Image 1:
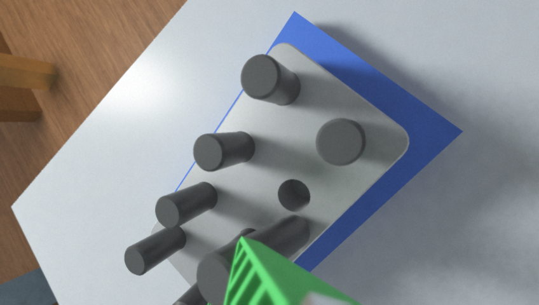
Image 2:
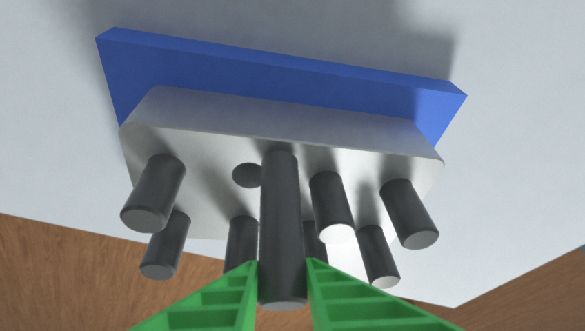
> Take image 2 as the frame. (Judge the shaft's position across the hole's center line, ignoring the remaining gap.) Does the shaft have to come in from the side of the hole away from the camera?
No

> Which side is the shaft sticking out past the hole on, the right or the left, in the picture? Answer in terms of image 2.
right

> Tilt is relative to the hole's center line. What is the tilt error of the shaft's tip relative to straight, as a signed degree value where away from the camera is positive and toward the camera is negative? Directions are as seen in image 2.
-12°
